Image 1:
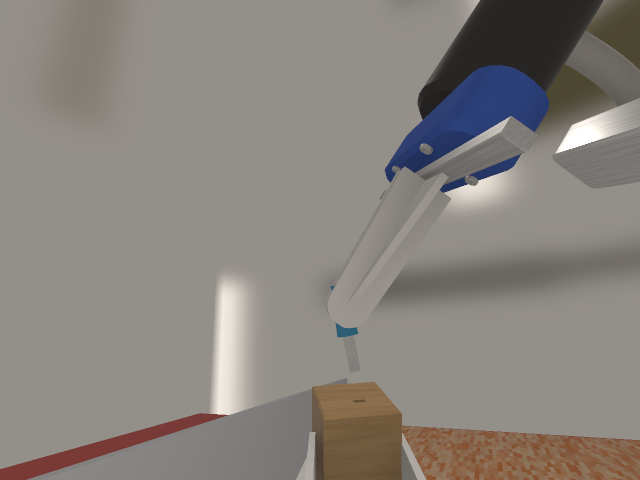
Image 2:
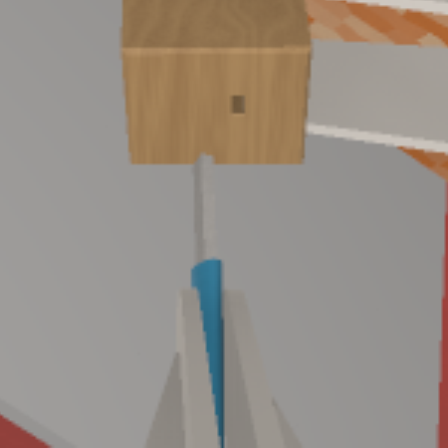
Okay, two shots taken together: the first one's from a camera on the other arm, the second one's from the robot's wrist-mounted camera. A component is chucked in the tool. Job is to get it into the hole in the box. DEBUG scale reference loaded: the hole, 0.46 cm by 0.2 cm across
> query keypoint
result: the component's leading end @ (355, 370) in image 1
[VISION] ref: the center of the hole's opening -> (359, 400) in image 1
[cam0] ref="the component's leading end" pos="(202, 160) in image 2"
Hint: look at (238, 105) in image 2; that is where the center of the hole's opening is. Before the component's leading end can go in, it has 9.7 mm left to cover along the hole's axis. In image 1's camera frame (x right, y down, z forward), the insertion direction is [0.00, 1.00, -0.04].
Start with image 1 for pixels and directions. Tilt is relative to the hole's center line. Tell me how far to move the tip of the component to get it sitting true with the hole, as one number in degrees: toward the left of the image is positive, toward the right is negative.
11°
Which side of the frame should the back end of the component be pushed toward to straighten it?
Right
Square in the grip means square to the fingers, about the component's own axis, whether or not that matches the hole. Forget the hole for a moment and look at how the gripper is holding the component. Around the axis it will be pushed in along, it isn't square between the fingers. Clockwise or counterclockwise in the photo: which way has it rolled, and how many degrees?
clockwise, 12 degrees
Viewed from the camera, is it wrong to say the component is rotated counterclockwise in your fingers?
Yes
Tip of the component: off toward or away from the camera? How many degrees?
Away, 3°
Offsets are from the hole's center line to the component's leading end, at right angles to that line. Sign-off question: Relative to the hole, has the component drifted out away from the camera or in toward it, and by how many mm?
Out away from the camera, 5.7 mm
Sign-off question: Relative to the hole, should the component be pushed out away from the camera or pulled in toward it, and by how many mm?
In toward the camera, 5.7 mm
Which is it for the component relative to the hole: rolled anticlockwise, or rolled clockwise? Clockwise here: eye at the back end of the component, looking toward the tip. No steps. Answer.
Clockwise
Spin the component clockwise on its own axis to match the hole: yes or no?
No
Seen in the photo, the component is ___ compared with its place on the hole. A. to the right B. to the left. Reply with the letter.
B
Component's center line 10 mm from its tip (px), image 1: (350, 347)
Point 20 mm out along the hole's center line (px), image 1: (358, 349)
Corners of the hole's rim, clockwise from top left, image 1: (352, 400), (363, 399), (365, 401), (354, 402)
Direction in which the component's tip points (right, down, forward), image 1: [0.20, 0.98, -0.01]
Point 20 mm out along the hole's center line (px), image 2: (246, 226)
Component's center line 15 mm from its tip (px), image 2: (206, 267)
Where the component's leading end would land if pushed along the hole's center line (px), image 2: (201, 105)
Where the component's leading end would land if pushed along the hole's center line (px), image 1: (355, 394)
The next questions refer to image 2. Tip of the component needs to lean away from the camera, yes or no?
Yes
